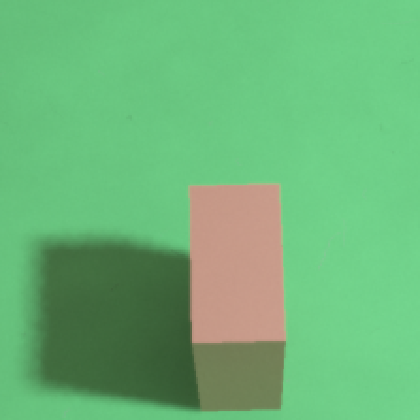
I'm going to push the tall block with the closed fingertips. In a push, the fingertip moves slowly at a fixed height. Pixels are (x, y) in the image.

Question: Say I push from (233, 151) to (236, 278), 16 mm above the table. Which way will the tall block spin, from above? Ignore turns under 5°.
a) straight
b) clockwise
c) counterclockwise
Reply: a
